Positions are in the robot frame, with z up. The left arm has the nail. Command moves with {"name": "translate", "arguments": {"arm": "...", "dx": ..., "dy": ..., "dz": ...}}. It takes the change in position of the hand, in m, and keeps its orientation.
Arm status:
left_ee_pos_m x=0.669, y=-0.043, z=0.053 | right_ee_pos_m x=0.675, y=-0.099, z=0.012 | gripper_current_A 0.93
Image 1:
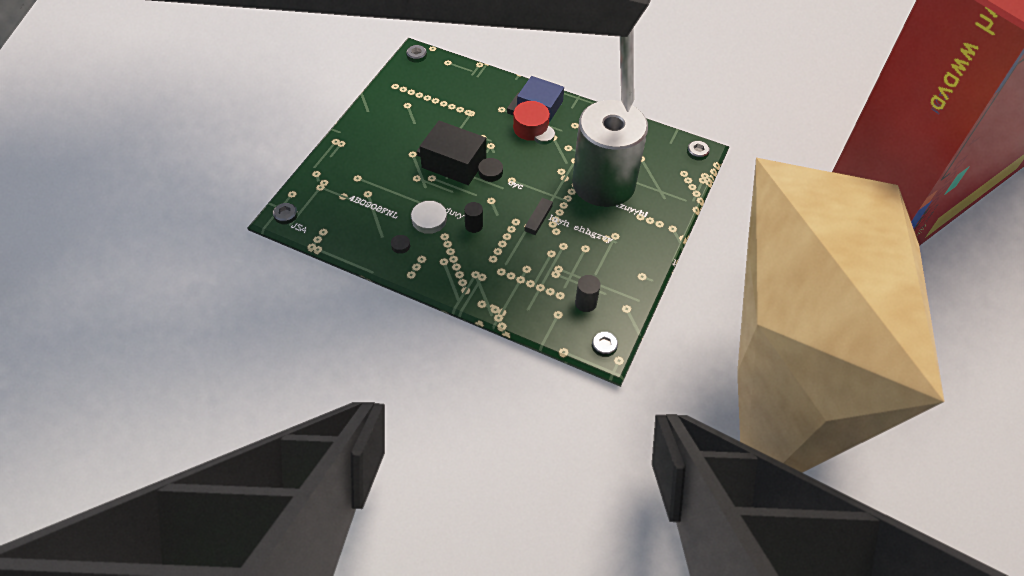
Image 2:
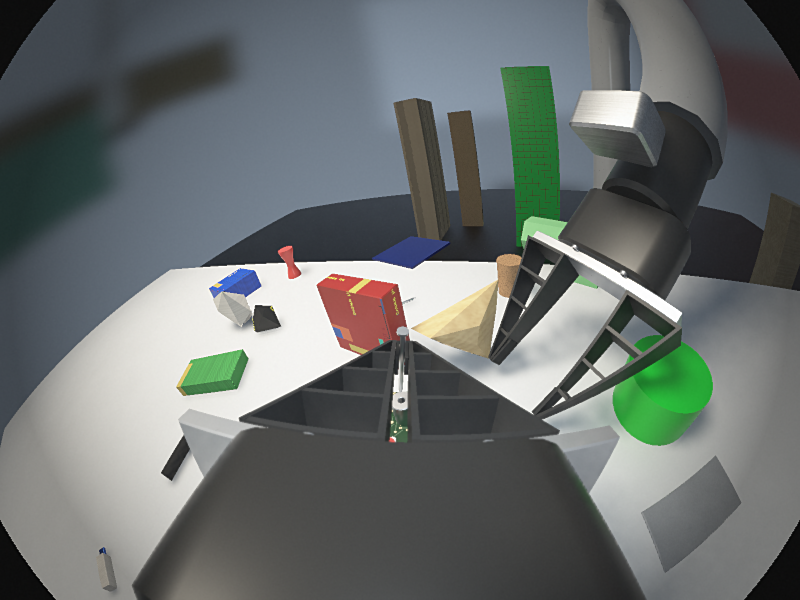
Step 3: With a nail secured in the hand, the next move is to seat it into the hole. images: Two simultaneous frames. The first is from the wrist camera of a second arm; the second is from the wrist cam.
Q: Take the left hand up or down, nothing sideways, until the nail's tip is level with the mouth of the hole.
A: {"name": "translate", "arguments": {"arm": "left", "dx": 0.000, "dy": 0.000, "dz": -0.004}}

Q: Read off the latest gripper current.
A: 0.93 A
